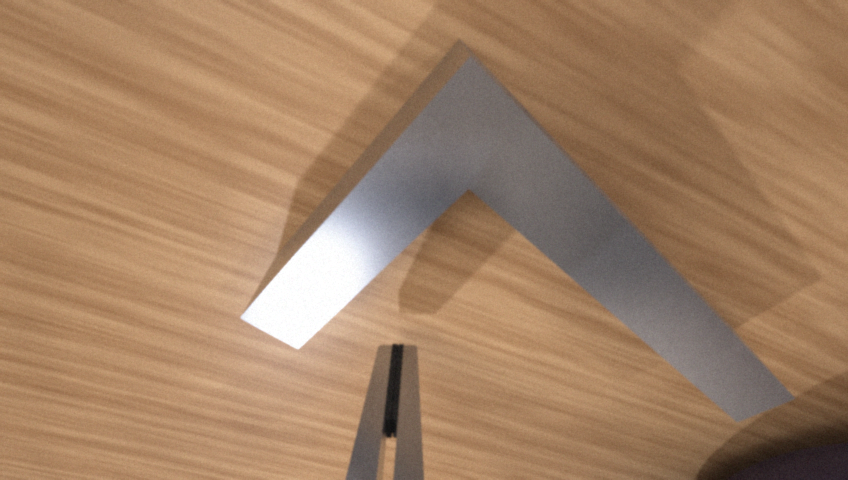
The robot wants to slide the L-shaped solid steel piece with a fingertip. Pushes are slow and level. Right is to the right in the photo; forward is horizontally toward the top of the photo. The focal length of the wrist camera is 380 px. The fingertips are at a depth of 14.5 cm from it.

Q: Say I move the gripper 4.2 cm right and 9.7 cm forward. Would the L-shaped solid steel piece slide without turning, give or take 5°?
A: No

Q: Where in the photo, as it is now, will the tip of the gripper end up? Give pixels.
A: [557, 83]

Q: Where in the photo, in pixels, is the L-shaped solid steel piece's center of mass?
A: [537, 252]

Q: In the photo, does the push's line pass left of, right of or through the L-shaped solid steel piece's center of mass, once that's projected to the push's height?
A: Left of it

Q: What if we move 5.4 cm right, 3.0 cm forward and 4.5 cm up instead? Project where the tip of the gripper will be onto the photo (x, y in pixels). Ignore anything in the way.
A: [608, 420]

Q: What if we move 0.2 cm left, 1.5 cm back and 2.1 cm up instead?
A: [389, 427]
